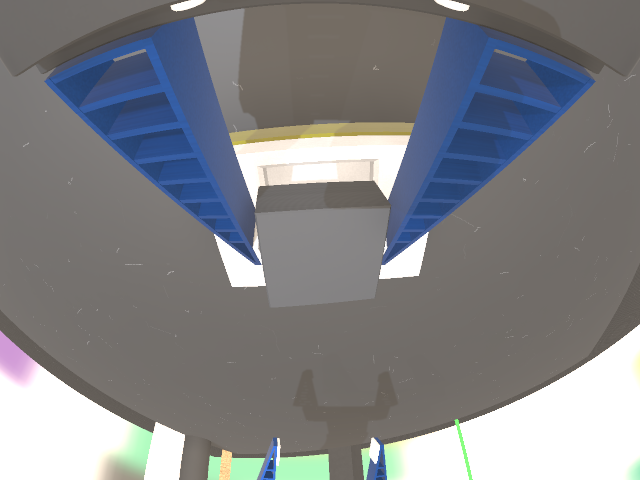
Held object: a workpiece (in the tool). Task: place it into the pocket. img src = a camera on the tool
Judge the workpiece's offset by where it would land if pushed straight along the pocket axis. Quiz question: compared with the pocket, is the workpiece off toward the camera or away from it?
Away from it
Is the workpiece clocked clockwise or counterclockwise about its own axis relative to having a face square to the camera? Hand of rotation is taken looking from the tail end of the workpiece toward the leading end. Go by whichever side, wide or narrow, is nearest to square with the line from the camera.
Clockwise
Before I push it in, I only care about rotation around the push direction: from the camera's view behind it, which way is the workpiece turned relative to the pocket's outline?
Clockwise
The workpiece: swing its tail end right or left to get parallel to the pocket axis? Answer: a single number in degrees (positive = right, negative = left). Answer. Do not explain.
-5
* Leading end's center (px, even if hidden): [317, 230]
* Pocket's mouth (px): [321, 213]
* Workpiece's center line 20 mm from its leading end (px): [323, 259]
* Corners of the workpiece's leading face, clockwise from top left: [260, 186], [372, 181], [362, 265], [271, 272]
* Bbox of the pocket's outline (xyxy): [262, 163, 374, 256]
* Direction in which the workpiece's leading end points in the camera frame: [-0.12, -0.58, 0.81]
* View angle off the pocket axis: 32 deg
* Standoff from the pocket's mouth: 11.8 mm
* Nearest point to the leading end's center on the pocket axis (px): [322, 228]
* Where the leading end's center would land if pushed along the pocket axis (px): [316, 216]
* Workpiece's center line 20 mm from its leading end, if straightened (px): [318, 260]
